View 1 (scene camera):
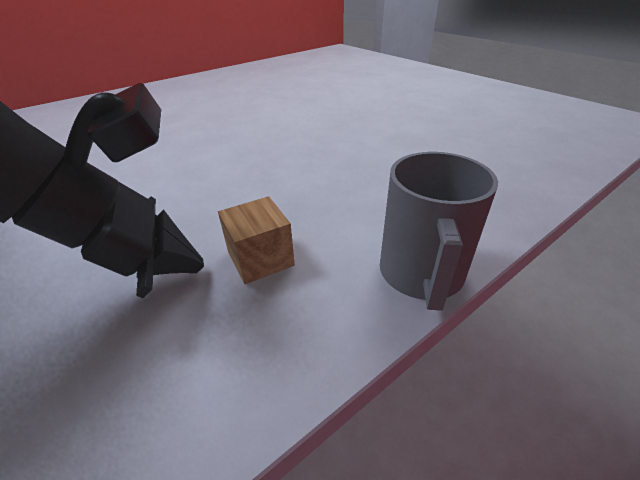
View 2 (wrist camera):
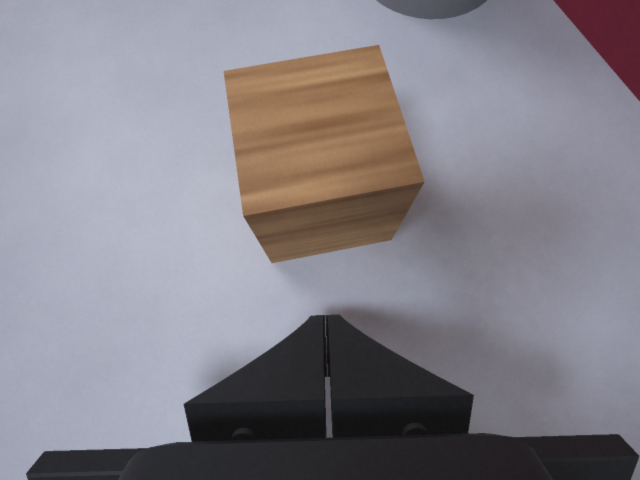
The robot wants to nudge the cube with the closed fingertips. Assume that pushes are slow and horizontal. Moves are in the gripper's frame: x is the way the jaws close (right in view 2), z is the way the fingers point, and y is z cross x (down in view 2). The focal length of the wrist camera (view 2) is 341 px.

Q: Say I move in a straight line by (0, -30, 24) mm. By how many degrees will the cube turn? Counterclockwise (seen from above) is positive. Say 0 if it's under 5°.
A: 0

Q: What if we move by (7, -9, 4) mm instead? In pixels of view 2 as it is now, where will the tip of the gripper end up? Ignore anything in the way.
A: (344, 300)

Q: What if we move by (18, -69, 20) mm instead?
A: (369, 128)
